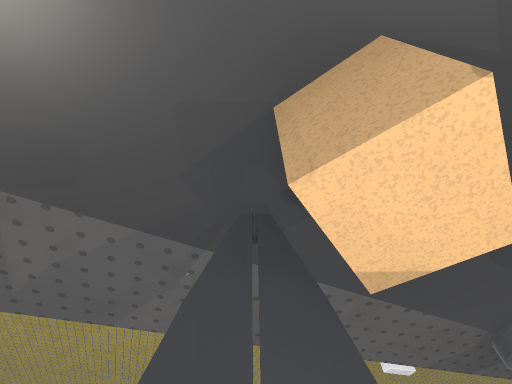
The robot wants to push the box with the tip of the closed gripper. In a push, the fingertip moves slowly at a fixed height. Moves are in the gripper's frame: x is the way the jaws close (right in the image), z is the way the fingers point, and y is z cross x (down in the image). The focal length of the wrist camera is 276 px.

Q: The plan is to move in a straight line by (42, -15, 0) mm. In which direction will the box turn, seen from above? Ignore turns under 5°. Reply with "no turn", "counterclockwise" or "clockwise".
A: counterclockwise

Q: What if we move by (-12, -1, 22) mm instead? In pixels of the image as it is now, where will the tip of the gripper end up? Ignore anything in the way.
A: (232, 188)
